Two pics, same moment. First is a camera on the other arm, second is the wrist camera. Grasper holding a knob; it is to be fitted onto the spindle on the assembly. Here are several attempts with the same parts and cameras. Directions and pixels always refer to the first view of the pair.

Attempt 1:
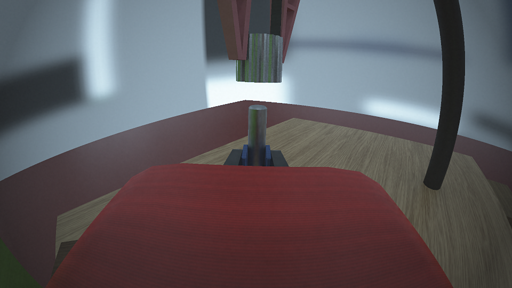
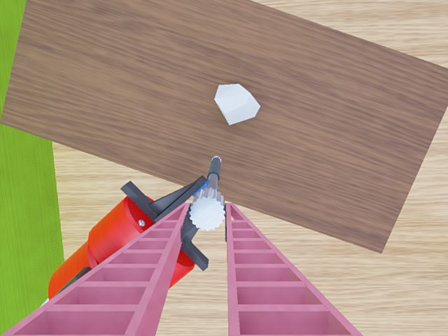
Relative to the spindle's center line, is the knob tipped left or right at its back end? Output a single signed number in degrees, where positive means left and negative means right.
0
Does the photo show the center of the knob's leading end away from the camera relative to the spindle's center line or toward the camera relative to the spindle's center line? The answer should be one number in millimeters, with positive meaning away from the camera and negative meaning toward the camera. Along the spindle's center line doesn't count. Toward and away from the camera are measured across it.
0

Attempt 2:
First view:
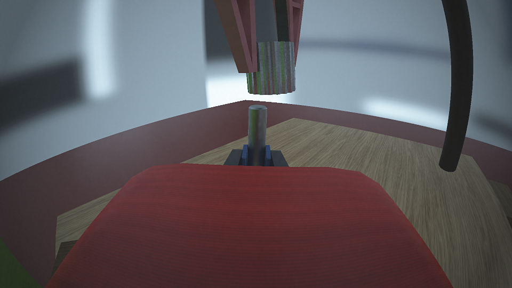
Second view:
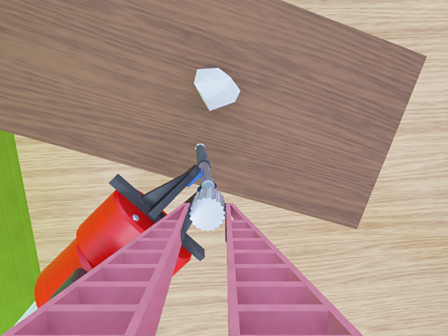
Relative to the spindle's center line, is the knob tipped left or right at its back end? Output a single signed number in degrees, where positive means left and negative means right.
6
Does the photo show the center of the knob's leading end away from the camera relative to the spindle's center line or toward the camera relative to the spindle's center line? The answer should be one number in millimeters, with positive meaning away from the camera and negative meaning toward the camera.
-5

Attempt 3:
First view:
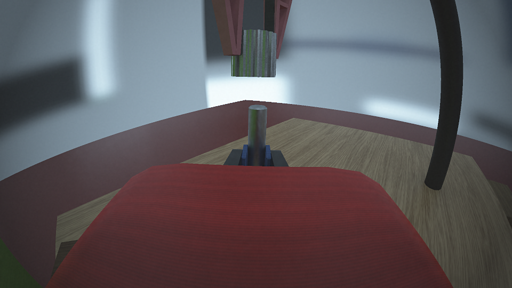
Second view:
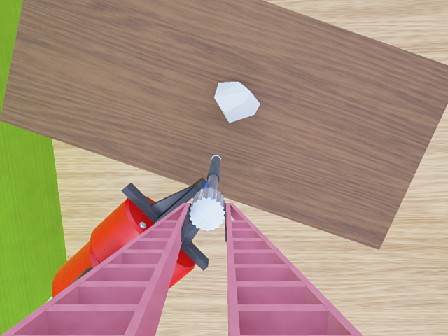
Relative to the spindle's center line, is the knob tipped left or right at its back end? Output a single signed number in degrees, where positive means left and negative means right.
0
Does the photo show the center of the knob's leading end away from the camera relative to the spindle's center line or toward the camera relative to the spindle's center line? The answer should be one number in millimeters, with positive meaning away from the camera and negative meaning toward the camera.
3

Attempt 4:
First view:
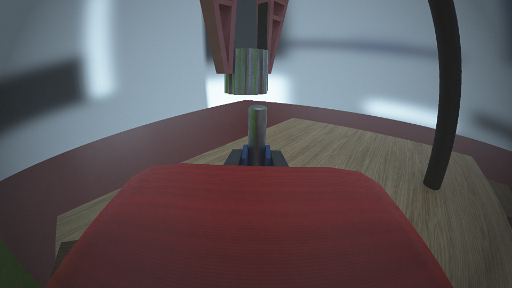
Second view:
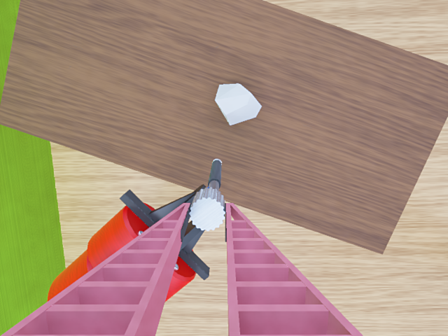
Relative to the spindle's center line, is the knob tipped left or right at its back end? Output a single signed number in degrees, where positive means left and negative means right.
0
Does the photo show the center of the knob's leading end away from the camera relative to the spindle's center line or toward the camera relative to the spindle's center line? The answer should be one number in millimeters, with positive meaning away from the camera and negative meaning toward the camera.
4

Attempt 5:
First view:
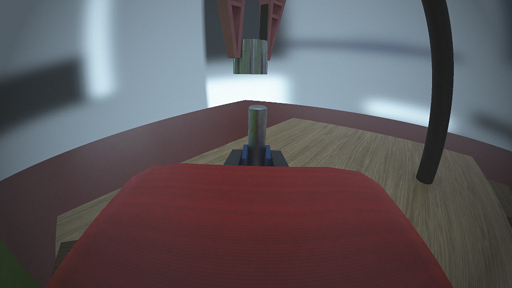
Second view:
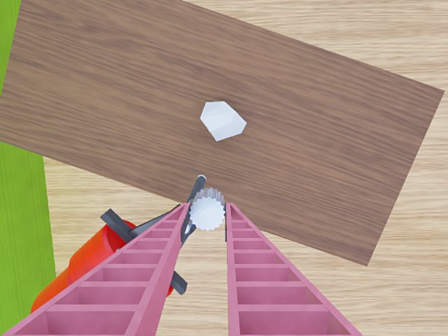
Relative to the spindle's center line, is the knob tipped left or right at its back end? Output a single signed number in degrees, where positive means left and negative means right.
0
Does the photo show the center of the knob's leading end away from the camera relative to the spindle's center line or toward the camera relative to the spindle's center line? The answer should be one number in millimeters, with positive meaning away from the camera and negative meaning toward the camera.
30

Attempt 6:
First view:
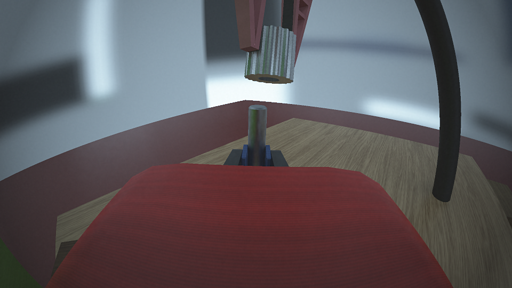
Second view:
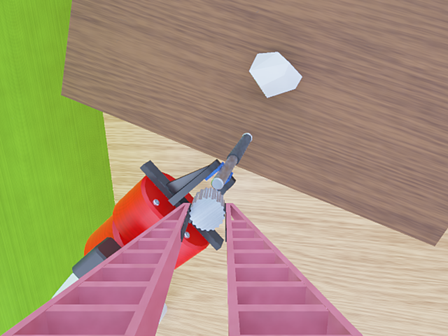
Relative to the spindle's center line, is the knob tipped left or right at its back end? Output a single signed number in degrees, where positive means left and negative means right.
-3
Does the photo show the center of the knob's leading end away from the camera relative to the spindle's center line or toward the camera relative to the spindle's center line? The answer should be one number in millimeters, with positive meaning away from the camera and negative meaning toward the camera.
-6
